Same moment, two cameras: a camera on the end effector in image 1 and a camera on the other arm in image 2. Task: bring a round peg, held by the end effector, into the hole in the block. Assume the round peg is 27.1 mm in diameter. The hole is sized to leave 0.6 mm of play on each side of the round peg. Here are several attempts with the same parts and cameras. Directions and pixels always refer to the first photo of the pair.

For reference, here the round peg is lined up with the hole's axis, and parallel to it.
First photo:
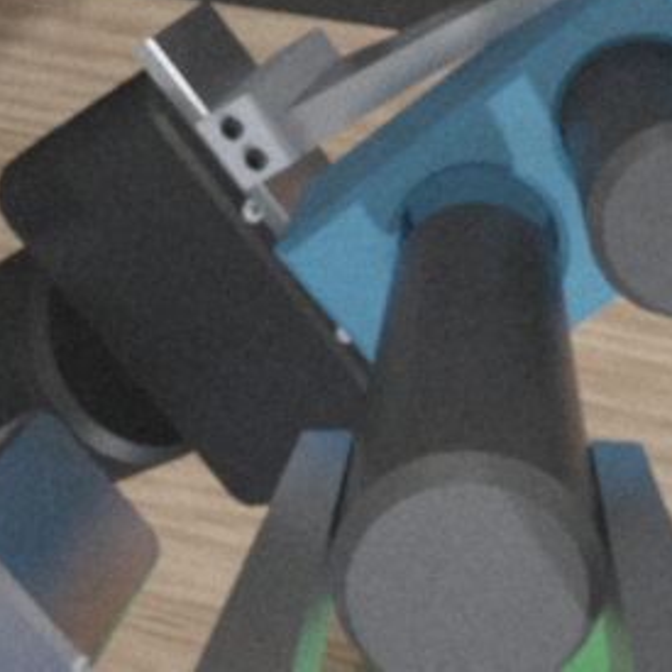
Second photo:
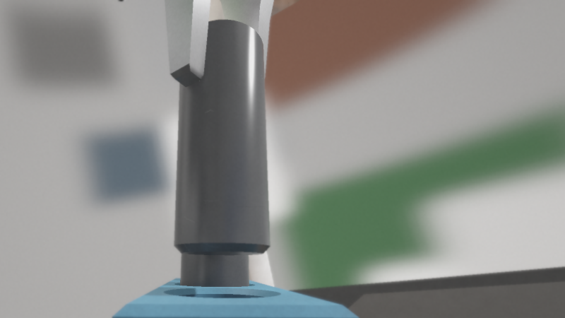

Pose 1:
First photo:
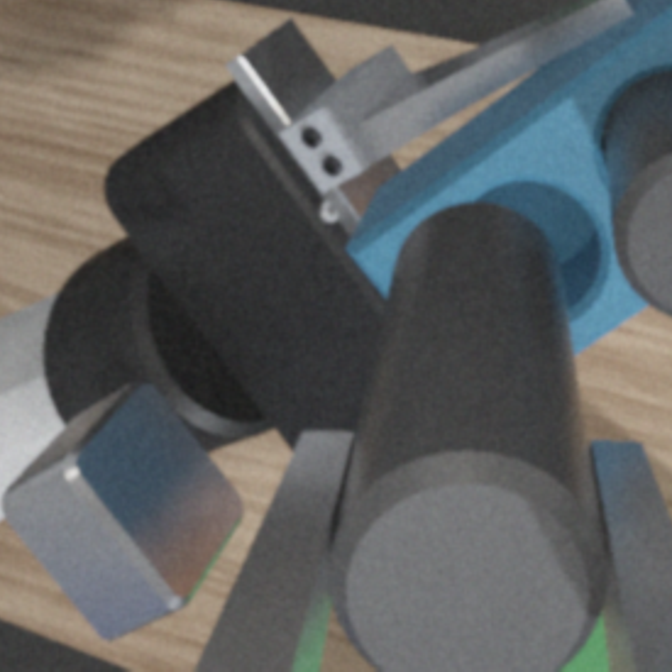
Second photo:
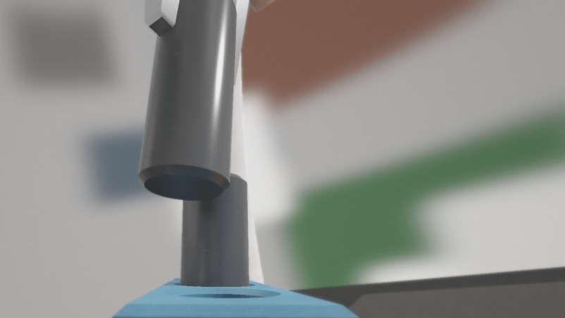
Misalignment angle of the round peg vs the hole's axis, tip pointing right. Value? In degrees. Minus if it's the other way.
-5

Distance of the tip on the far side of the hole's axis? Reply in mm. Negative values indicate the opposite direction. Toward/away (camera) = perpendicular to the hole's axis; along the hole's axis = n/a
-8.0
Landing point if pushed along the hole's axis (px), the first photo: (492, 208)
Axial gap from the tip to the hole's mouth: 29.0 mm

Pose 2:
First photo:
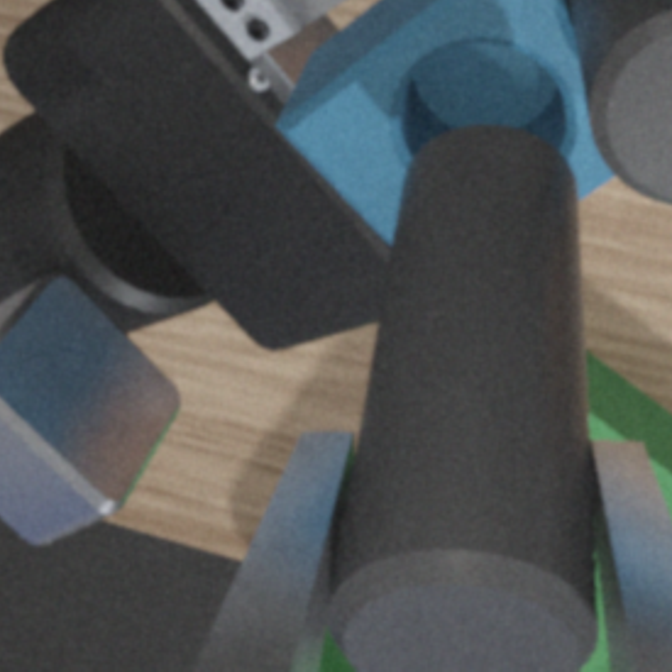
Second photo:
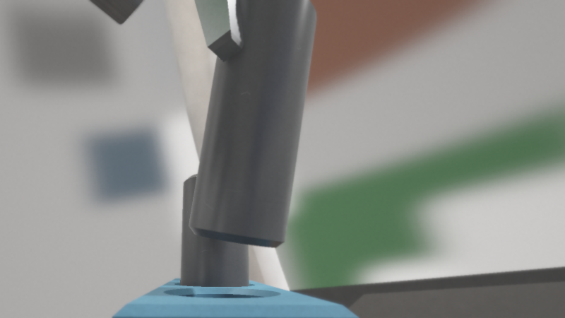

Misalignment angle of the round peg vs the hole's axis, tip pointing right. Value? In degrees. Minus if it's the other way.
1

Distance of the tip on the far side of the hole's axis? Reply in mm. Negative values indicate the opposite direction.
3.3

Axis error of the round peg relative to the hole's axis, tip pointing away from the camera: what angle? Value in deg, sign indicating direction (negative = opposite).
-12
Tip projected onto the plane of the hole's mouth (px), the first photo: (492, 143)
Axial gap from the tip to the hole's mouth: 14.0 mm

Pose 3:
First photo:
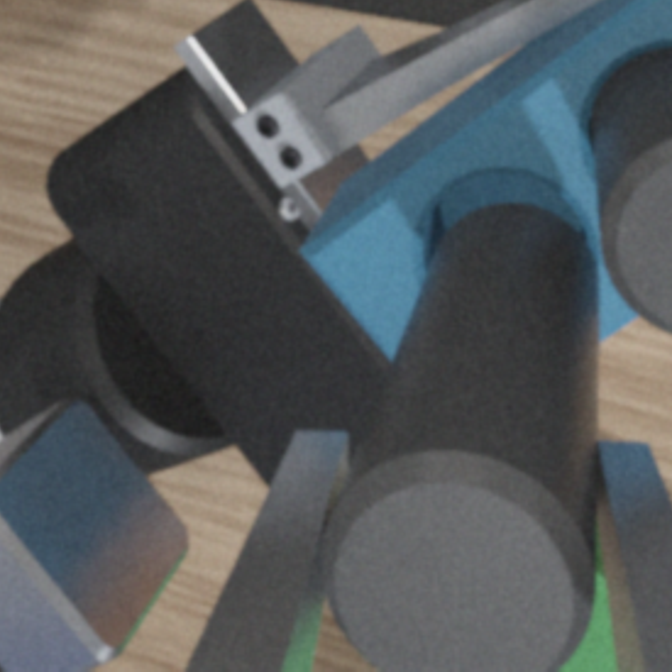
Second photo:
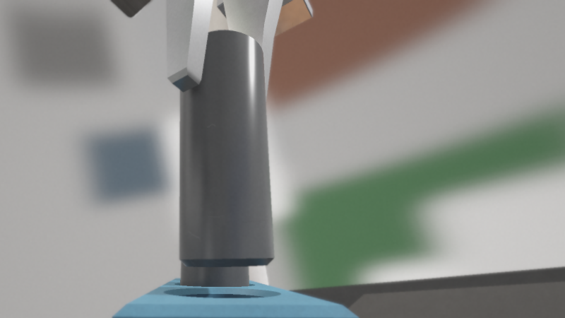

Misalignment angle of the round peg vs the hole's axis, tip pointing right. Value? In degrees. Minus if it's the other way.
2
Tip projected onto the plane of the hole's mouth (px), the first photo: (517, 258)
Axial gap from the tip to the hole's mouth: 7.1 mm
